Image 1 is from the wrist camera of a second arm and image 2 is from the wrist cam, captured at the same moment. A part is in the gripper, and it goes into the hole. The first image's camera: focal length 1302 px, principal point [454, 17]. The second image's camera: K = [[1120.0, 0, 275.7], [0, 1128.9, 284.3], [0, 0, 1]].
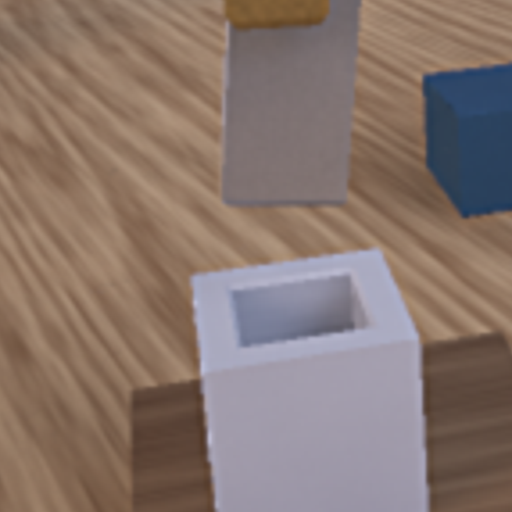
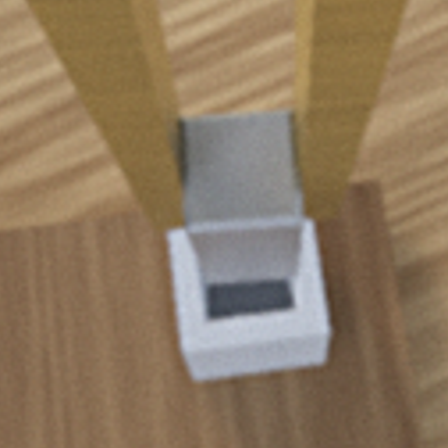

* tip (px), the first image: [280, 184]
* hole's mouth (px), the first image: [298, 305]
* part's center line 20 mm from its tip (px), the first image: [288, 45]
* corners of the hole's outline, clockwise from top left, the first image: [231, 286], [350, 269], [371, 324], [241, 345]
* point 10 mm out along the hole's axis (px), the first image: [293, 239]
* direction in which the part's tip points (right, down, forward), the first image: [-0.09, 0.96, 0.25]
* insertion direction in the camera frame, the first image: [0.04, 0.96, 0.27]
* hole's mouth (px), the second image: [246, 271]
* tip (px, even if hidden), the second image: [250, 236]
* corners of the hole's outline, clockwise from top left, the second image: [197, 235], [284, 223], [296, 308], [207, 320]
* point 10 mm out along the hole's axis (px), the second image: [244, 256]
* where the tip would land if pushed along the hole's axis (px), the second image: [252, 265]
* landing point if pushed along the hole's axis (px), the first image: [290, 301]
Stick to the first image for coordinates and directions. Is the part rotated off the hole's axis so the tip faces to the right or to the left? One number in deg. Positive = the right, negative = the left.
-7
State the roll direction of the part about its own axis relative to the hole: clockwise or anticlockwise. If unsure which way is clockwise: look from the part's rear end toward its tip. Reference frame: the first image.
clockwise
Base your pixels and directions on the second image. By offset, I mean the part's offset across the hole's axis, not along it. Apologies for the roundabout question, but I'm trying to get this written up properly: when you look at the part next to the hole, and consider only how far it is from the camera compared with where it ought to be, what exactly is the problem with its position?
It's too far from the camera
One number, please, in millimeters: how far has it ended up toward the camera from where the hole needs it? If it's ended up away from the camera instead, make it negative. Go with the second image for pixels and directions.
-1.1 mm
